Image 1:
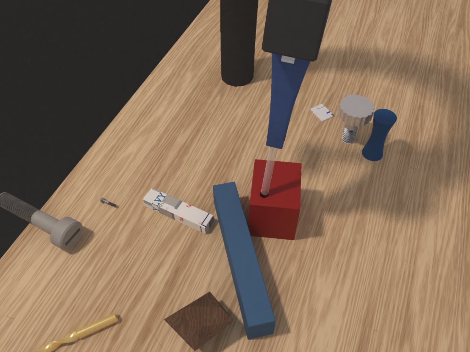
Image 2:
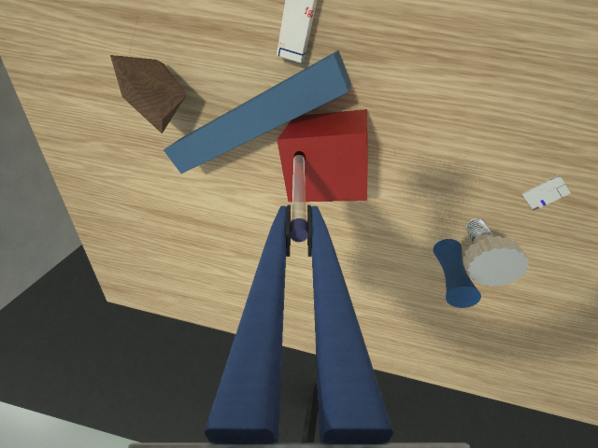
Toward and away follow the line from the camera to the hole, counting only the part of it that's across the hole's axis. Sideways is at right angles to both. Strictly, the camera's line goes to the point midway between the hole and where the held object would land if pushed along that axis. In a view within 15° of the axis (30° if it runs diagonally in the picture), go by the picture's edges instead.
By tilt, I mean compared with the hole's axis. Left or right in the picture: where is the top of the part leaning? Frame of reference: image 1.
Right
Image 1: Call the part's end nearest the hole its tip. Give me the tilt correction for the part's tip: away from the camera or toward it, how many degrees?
Away from the camera, 10°
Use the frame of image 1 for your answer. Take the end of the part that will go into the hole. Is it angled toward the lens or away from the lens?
Toward the lens
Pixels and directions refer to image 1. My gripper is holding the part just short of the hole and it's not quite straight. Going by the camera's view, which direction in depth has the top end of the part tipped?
Away from the camera
